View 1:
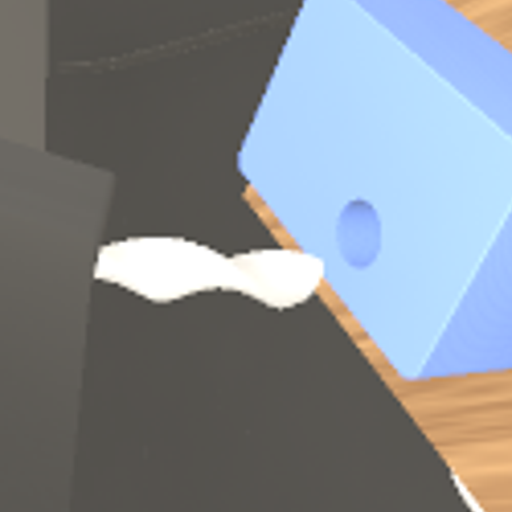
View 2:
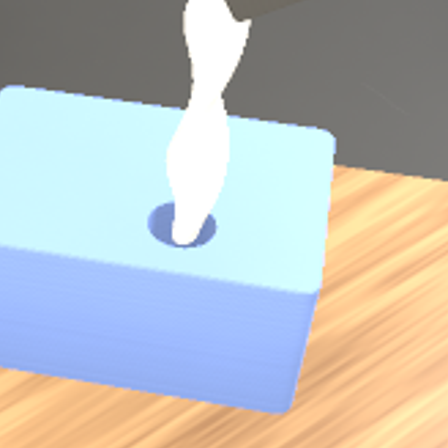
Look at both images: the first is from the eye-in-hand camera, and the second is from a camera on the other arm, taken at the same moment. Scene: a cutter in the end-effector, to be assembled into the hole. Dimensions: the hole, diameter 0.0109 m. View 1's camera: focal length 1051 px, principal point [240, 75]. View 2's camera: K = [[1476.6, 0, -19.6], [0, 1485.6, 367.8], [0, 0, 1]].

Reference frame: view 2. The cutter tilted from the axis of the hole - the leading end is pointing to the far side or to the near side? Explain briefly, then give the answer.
If it were straight, the cutter would be seen about 49° from end-on
It's seen about 55° from end-on
Its back end leans 55 - 49 = 6° to the far side, so its leading end points to the near side
Answer: near side
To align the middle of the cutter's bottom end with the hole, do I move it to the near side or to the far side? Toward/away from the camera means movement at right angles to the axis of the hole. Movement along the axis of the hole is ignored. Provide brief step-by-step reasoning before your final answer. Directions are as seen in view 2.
View 2: leading end at [186, 228], hole at [181, 224]
View 1: leading end at [307, 281], hole at [358, 233]
Let g be the gap along the axis, d the offset away from view 2's camera, and s the offset to the right in view 2
s ≈ 0.8 mm
In view 2 it looks -0.5 mm out along the axis: 0.75 g + 0.66 d = -0.5
In view 1 it looks 8.0 mm out along the axis: 0.75 g - 0.39 d - 0.53 s = 8.0
Solving: g = 6.8 mm, d = -8.5 mm
Answer: far side
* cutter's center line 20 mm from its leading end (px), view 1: [206, 272]
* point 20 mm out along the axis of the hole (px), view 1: [256, 233]
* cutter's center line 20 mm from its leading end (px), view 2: [203, 112]
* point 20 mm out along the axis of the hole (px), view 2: [196, 122]
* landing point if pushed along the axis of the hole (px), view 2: [181, 261]
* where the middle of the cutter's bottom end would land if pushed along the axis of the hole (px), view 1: [341, 280]
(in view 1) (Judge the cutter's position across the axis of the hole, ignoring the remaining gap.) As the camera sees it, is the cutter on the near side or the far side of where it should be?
the far side
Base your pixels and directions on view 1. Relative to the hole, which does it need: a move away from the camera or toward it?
toward
